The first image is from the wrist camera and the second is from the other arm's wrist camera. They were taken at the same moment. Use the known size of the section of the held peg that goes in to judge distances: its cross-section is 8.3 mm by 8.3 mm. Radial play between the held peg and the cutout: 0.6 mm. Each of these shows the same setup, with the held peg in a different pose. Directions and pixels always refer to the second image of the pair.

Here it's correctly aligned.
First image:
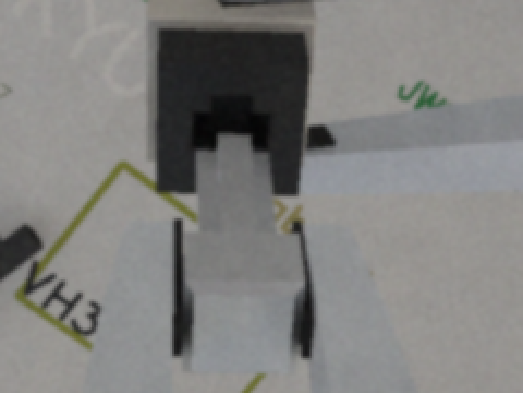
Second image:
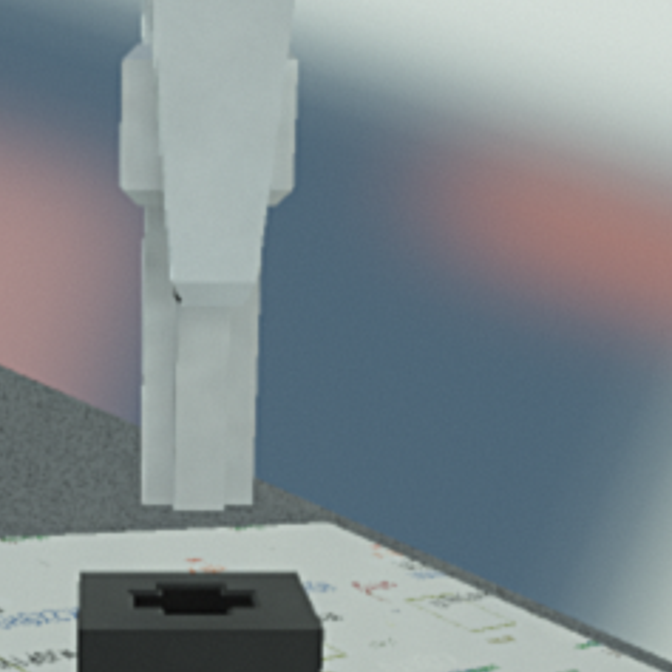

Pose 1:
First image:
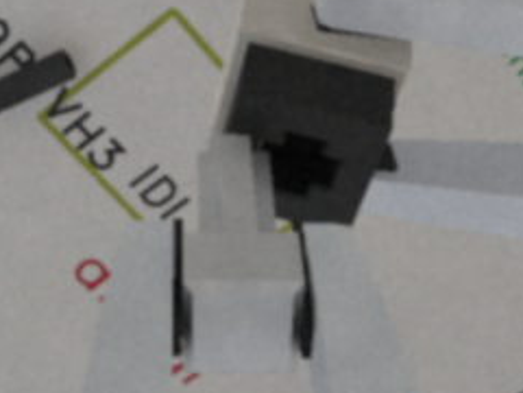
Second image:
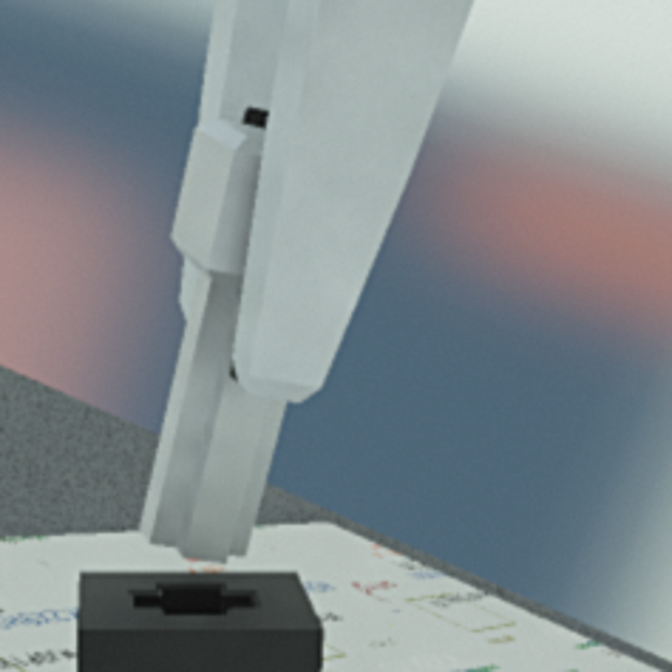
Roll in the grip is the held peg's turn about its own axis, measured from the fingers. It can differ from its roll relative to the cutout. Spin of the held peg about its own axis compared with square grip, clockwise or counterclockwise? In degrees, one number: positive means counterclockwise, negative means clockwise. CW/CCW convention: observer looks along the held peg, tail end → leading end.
1
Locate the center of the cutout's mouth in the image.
[193, 598]

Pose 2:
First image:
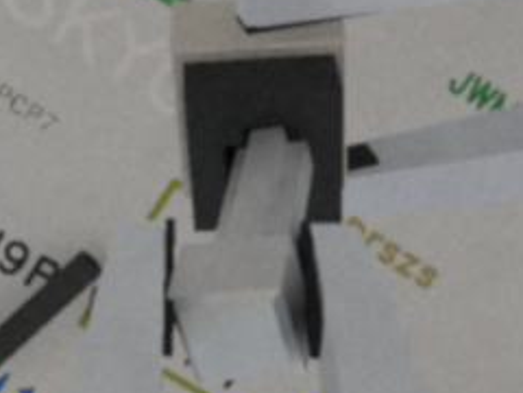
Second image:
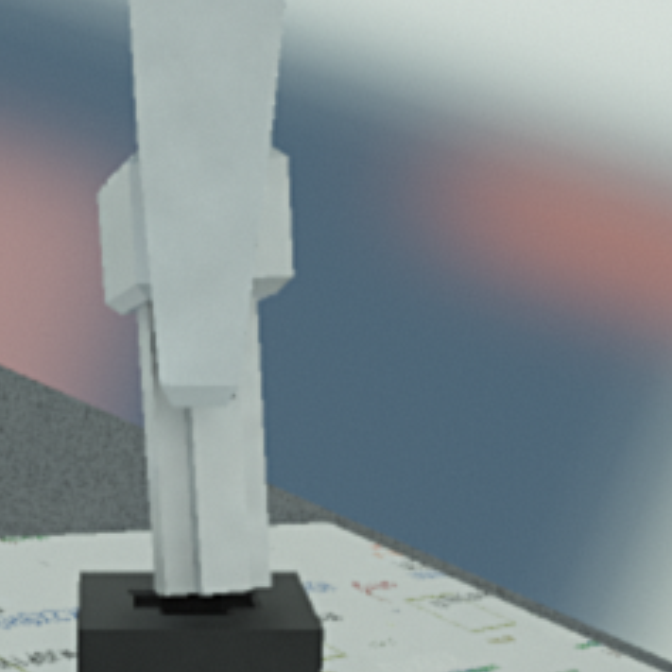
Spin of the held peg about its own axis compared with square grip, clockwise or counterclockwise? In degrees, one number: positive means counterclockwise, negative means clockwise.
17
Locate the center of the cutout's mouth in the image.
[193, 598]
